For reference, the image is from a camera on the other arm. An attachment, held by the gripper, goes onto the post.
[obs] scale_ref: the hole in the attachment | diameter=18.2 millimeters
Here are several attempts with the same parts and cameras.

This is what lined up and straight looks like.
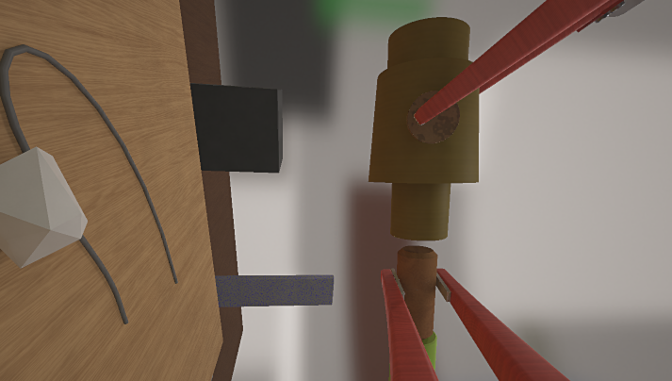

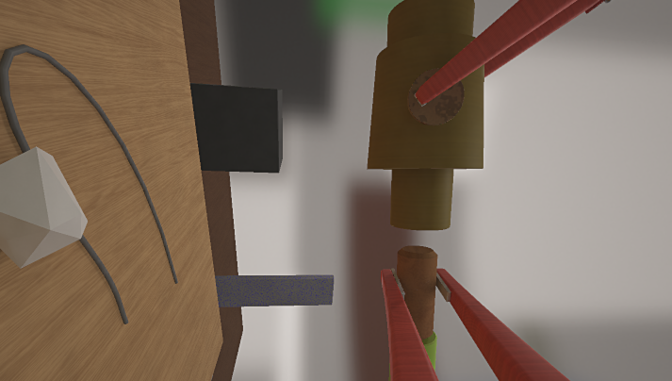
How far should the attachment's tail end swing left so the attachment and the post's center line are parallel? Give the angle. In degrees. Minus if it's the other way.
0

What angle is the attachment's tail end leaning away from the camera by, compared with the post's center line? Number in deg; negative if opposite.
0

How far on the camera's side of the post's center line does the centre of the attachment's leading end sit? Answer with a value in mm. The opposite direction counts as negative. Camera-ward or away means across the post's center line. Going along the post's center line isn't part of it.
5.4
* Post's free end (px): [417, 249]

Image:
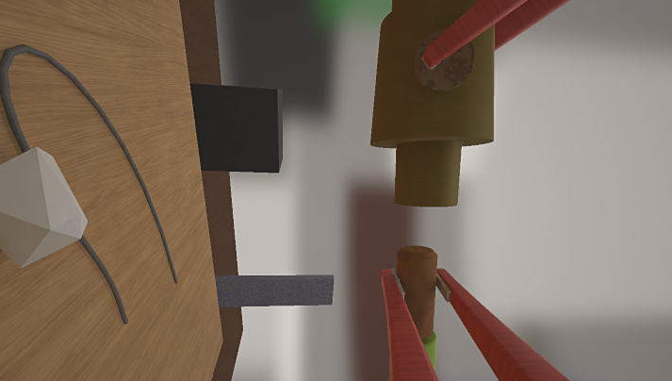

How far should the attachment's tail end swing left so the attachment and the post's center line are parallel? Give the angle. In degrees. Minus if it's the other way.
0

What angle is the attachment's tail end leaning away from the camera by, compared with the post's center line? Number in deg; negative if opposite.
0

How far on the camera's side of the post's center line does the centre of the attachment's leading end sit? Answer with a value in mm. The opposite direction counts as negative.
9.1
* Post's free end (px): [417, 249]

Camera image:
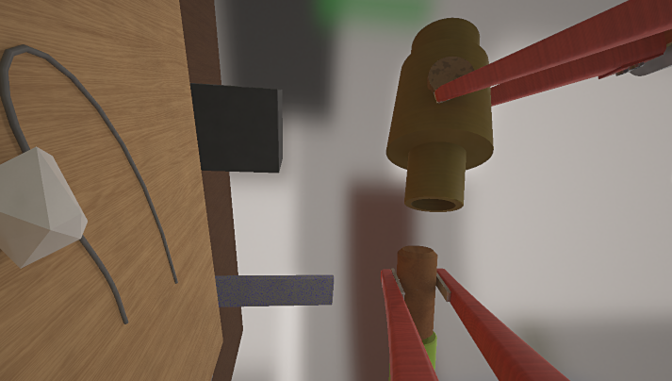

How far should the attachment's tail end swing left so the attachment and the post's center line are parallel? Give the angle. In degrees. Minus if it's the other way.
1

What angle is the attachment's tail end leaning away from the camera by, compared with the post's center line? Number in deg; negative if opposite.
22
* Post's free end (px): [417, 249]

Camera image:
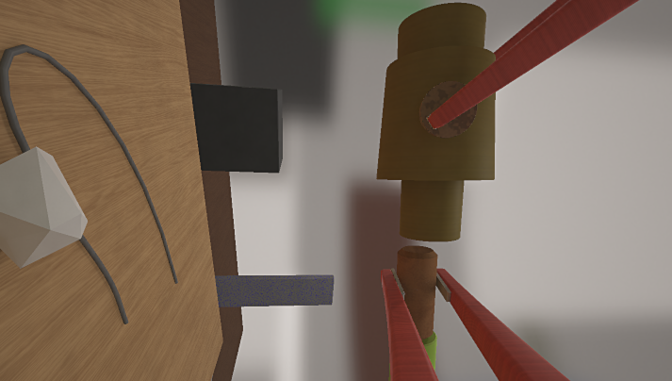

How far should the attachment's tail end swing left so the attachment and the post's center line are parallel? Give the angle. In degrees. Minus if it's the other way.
0

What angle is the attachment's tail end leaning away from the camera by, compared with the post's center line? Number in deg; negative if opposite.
0

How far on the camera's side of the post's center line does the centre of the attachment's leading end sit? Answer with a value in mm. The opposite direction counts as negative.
5.4
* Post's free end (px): [417, 249]

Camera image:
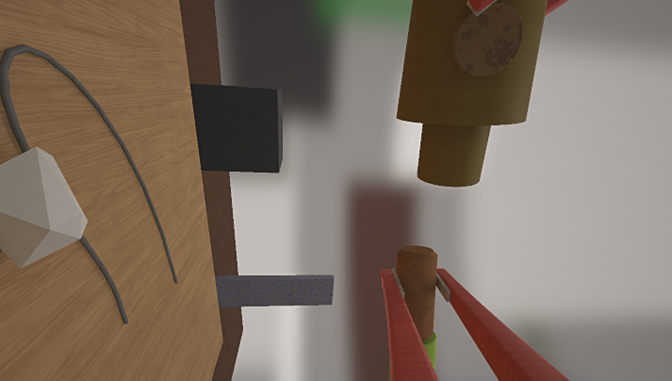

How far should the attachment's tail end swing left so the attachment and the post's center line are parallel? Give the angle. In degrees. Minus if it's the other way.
4

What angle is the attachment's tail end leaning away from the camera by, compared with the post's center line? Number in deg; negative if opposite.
-16

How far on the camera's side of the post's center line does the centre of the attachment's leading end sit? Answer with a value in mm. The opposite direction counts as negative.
1.5
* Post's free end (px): [417, 249]
